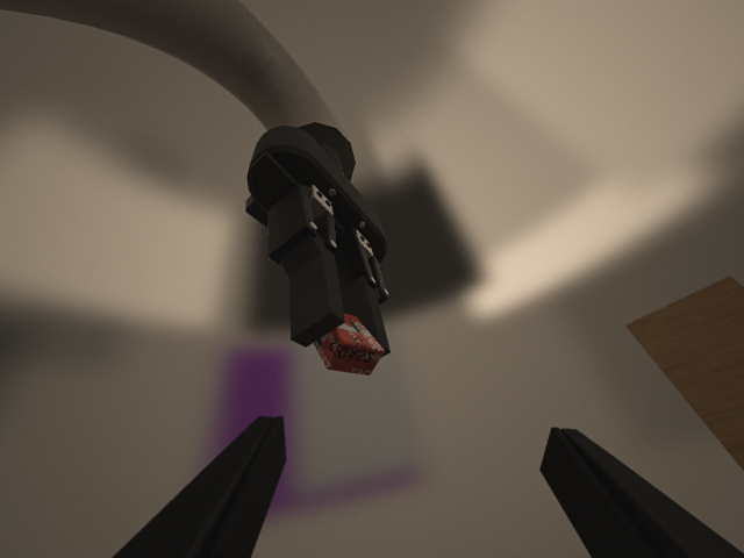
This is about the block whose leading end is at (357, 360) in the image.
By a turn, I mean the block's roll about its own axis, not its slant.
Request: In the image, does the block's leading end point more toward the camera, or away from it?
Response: Toward

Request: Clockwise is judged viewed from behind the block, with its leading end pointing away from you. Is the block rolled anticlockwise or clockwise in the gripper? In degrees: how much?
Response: 15° clockwise

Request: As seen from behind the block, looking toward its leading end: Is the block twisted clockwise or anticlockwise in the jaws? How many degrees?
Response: 15° clockwise

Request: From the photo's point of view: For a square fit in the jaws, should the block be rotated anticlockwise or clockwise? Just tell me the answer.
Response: Clockwise
